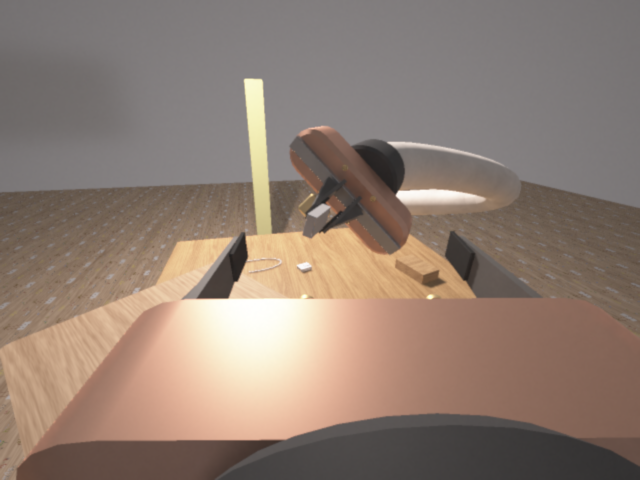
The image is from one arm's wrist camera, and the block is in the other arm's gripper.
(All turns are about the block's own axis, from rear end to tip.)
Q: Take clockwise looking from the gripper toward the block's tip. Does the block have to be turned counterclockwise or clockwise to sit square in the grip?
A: Counterclockwise

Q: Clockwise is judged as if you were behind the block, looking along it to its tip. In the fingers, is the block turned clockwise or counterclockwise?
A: Clockwise

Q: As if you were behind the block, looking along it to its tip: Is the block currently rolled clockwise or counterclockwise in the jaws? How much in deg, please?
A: 28 degrees clockwise
